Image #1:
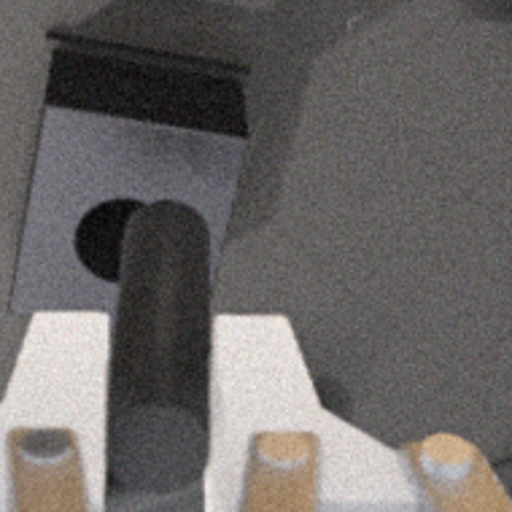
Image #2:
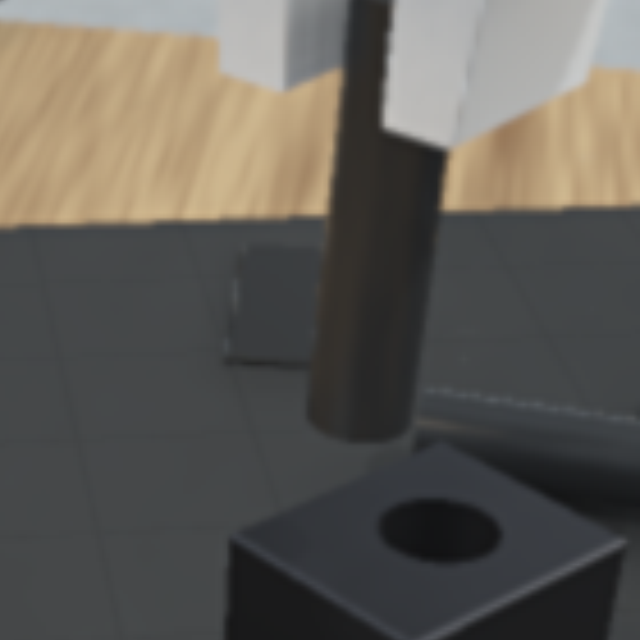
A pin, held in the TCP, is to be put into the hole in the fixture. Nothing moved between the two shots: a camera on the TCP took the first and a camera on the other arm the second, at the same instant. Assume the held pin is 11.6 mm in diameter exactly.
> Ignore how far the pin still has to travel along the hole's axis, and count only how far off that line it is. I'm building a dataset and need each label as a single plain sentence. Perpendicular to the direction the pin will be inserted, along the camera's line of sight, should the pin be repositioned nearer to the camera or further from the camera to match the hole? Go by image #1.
It should be repositioned further from the camera.
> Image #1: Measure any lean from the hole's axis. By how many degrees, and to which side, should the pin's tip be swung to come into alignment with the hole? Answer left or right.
2 degrees, left
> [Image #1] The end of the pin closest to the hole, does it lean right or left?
It leans right.
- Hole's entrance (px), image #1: [123, 241]
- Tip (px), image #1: [166, 237]
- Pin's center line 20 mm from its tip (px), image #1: [163, 320]
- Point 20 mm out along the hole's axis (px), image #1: [121, 316]
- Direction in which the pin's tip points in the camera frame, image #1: [0.01, -0.40, 0.92]
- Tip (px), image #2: [358, 416]
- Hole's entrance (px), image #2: [439, 530]
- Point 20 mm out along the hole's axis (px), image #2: [459, 368]
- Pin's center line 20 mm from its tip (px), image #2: [380, 239]
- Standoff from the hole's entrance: 16 mm
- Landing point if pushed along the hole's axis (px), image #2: [346, 546]
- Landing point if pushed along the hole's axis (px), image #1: [165, 181]
